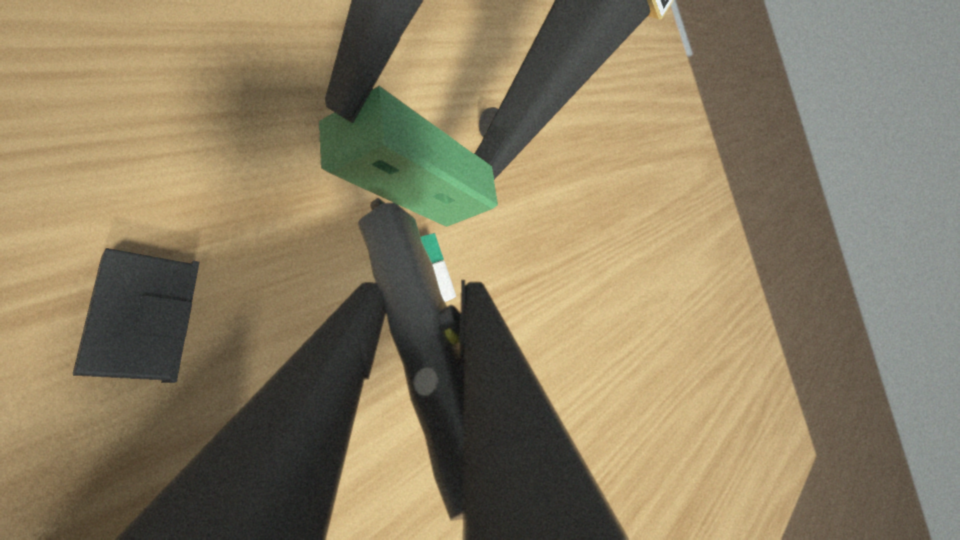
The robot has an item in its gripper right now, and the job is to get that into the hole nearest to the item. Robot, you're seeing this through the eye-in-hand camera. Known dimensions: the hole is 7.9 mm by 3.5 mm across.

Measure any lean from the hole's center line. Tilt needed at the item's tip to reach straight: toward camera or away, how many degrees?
Toward, 15°
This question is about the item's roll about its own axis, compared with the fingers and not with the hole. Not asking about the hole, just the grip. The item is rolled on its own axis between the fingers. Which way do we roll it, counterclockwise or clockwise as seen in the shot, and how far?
Clockwise, 28°
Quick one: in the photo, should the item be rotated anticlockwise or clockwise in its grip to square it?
It should be rotated clockwise in its grip.
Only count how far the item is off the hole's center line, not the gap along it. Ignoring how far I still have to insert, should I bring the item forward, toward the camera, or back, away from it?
I should bring it back.
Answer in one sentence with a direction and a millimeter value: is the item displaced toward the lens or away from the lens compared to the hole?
It is displaced 1.1 mm toward the lens.
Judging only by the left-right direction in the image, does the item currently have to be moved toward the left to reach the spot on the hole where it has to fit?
No
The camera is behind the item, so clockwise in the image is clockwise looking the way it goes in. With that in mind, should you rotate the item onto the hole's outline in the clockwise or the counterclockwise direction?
Rotate it in the counterclockwise direction.
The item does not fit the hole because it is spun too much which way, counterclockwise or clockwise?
clockwise
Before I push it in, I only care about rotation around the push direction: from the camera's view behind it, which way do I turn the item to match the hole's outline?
Counterclockwise
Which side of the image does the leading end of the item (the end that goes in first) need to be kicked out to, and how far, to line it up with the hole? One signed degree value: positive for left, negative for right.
-11°
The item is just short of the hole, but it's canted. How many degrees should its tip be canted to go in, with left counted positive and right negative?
-11°
